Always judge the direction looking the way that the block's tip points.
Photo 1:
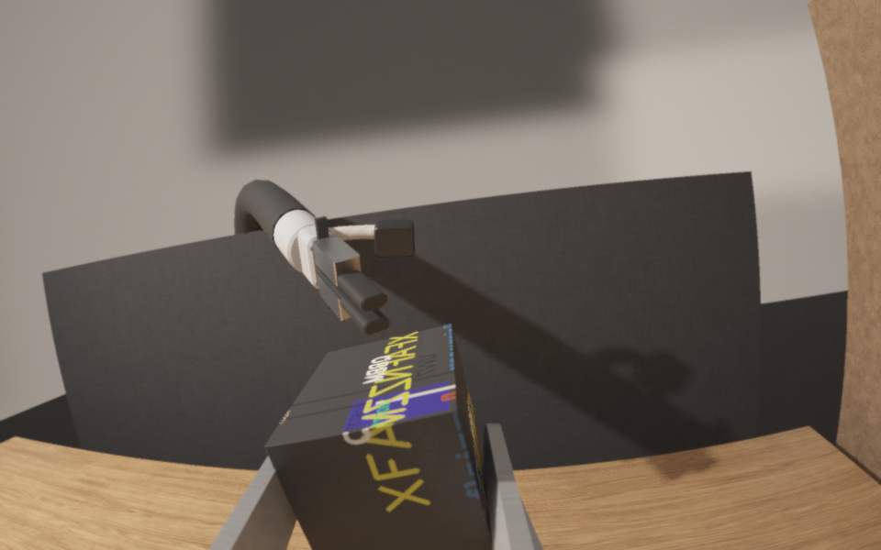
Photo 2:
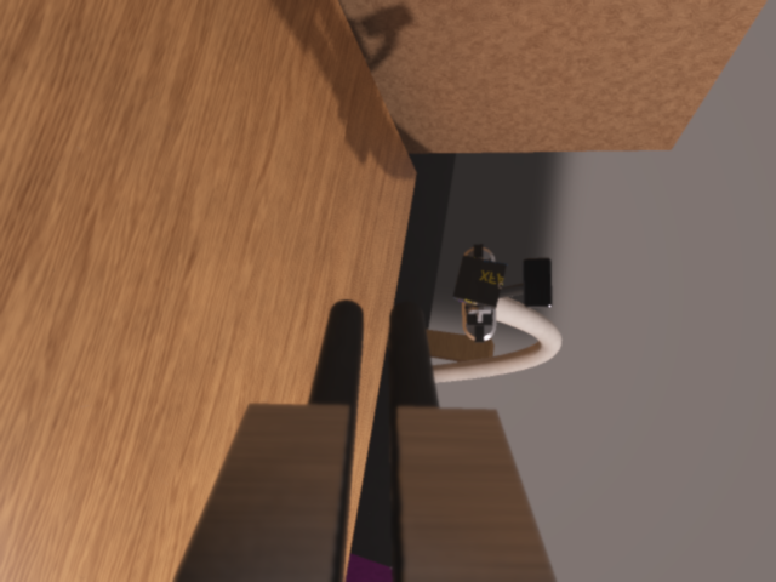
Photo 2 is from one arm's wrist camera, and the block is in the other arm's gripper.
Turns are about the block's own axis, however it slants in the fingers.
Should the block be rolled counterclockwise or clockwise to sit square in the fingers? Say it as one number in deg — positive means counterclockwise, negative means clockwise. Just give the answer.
-14
